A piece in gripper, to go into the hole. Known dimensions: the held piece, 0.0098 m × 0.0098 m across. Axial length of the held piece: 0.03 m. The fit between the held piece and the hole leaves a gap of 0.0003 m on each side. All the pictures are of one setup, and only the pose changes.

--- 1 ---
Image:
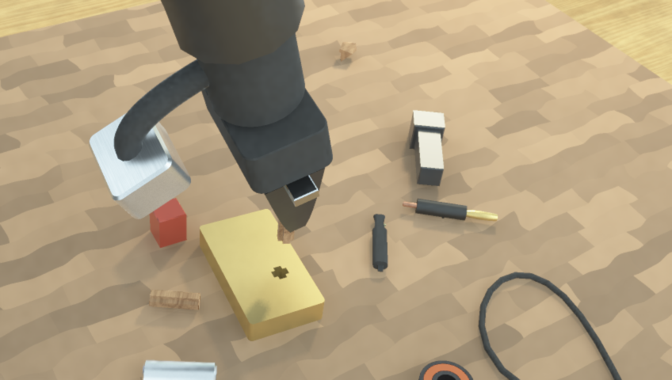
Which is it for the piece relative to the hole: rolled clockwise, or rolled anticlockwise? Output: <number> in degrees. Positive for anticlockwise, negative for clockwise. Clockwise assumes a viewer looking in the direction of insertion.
-16
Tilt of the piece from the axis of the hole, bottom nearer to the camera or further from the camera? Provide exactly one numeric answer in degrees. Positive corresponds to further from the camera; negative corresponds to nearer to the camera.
0

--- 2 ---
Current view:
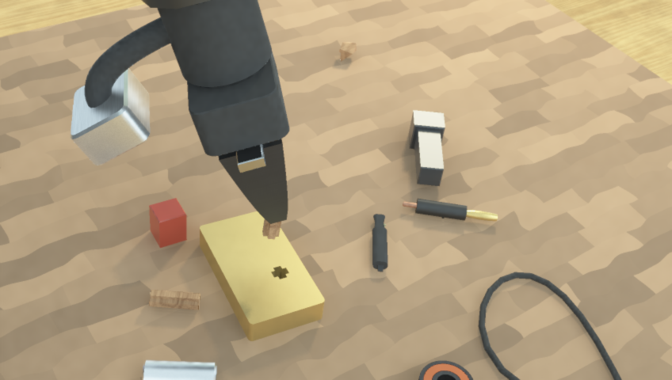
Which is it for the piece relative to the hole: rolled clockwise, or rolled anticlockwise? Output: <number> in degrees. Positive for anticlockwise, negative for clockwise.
-18
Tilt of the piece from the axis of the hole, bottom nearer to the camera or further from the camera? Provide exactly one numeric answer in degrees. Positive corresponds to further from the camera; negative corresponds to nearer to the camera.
-5

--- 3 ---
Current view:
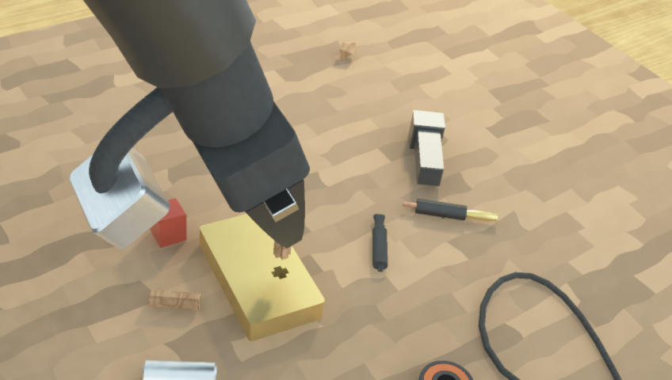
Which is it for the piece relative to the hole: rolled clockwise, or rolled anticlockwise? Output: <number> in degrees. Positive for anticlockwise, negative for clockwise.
0
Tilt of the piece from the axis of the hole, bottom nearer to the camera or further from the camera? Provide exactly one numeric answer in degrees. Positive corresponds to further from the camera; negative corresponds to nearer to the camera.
0

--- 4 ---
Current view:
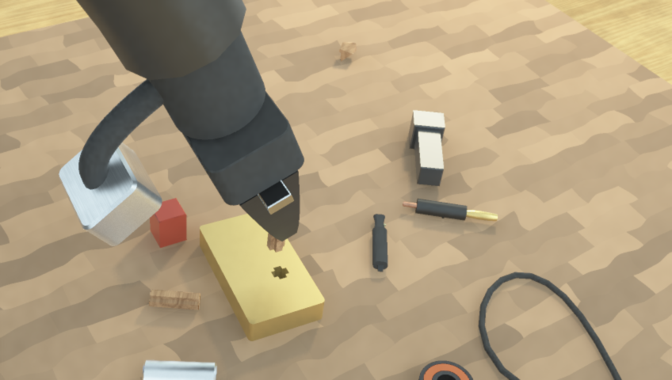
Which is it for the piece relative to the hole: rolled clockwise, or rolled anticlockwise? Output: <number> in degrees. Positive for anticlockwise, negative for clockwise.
2
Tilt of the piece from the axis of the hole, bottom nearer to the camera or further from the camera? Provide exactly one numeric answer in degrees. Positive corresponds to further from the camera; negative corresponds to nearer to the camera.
2

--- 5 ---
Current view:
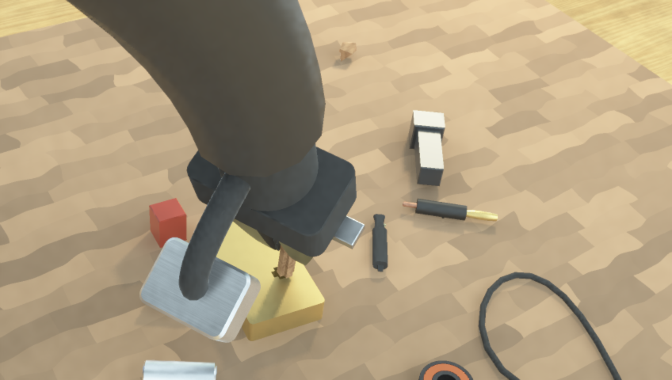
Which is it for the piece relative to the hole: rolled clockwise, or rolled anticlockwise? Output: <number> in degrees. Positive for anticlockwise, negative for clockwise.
4
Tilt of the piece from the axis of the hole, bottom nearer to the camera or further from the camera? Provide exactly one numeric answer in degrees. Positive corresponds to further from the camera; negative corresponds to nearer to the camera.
3

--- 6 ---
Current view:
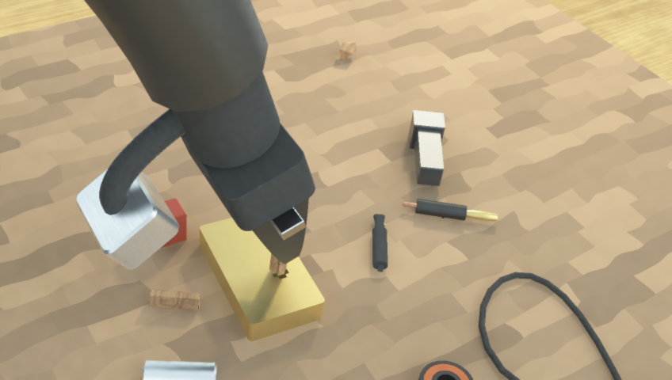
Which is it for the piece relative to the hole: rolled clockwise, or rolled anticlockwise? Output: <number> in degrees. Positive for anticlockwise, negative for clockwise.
4
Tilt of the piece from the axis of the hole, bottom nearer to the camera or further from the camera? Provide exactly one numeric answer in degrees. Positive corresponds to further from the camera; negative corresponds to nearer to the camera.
-1

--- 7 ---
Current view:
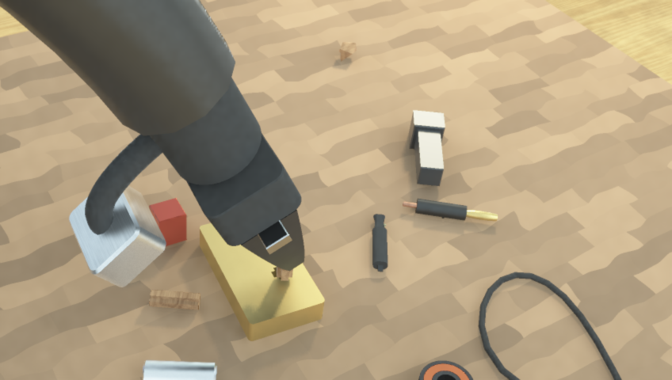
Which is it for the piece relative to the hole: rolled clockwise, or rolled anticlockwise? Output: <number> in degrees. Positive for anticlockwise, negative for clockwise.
-22
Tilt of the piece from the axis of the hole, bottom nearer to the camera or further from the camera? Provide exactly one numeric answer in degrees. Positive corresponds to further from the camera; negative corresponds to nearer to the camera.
0

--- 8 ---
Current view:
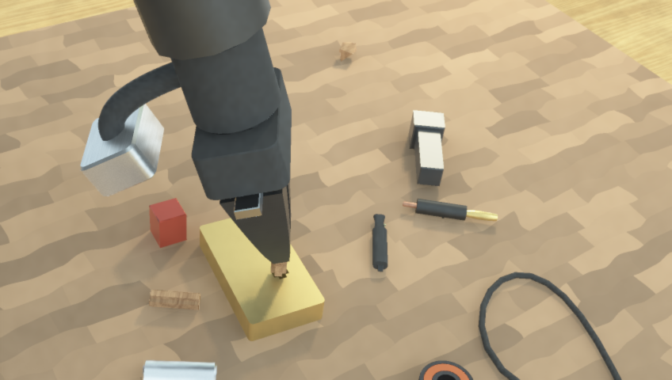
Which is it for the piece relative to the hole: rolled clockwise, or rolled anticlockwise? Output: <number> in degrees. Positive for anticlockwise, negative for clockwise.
-26
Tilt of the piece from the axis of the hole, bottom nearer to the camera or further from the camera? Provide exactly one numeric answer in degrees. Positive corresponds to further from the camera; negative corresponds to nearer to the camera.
0
